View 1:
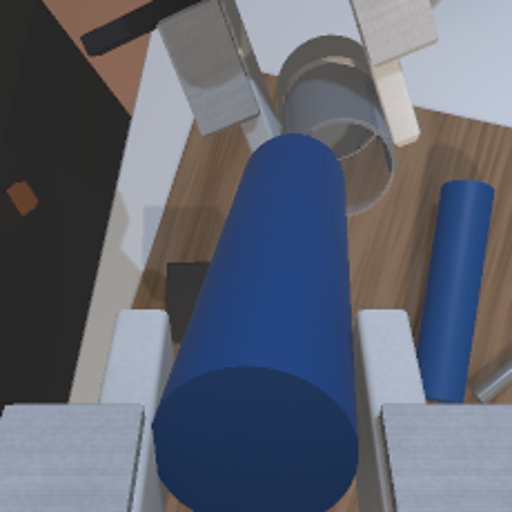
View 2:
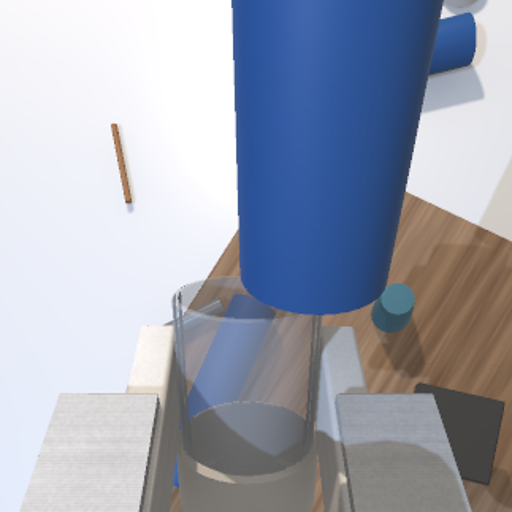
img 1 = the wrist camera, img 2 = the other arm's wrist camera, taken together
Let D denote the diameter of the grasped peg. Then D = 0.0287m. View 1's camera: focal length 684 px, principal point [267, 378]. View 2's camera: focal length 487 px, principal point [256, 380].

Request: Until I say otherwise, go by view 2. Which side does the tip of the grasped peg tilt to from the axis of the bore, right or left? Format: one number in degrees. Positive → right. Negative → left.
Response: +0.1

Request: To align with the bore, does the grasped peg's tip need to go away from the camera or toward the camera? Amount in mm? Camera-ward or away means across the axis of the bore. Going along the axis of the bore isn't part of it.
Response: 3.3 mm away

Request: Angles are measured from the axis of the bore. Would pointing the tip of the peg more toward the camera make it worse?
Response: No

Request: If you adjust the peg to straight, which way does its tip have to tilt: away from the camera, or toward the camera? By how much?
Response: Toward the camera, 14.9 degrees
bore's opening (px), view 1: [340, 171]
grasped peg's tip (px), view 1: [293, 186]
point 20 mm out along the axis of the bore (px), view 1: [346, 212]
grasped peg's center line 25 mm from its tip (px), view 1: [288, 218]
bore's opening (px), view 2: [247, 294]
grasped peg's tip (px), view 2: [312, 273]
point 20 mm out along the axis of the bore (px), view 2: [248, 193]
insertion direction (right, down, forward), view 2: [-0.01, 0.89, 0.46]
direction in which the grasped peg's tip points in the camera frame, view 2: [0.00, 0.74, 0.67]
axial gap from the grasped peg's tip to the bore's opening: 5.7 mm
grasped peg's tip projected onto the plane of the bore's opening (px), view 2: [311, 301]
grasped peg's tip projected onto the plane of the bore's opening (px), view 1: [292, 175]
